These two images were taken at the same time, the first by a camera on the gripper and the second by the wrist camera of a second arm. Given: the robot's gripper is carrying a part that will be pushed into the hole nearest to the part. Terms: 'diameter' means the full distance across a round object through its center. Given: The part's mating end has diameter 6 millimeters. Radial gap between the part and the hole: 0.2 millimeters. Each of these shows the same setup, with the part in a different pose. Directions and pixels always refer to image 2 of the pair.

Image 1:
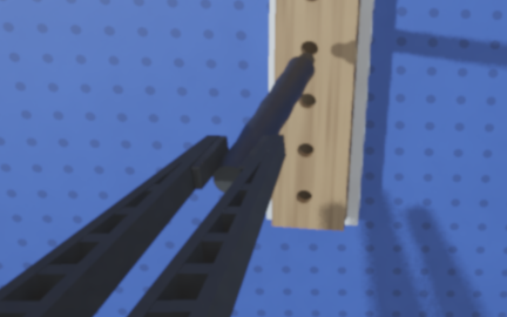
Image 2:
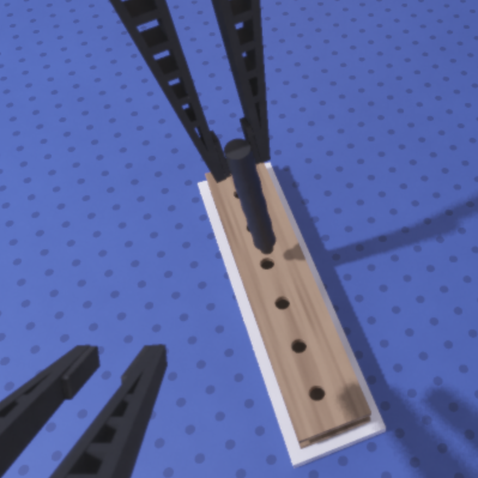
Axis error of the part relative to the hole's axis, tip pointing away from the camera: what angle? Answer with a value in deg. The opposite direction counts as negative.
4.6

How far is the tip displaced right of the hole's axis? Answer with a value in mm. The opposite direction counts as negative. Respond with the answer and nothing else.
1.1

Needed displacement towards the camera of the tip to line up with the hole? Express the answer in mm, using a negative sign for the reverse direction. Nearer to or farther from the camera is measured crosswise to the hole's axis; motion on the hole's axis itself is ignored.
0.4

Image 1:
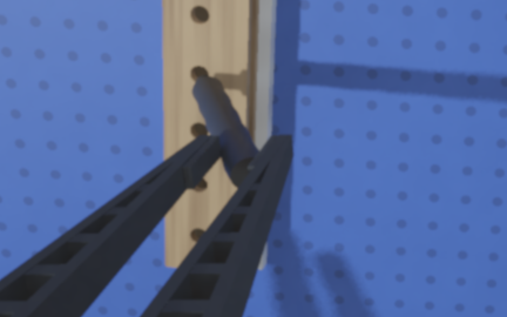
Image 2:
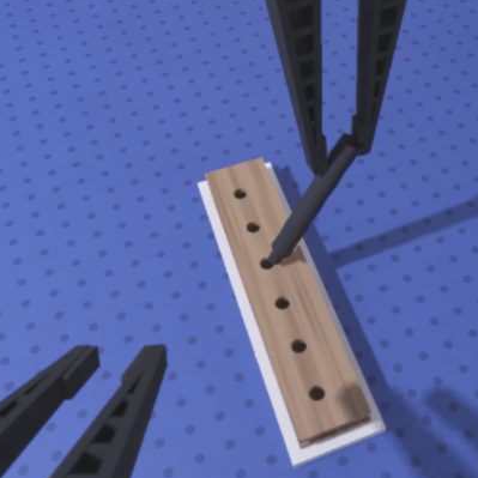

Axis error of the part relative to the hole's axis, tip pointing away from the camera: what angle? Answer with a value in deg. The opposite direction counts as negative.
-7.5

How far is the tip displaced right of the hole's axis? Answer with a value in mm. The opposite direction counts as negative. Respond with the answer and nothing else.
3.3

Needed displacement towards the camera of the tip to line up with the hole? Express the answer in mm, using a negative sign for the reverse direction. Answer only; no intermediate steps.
-1.1
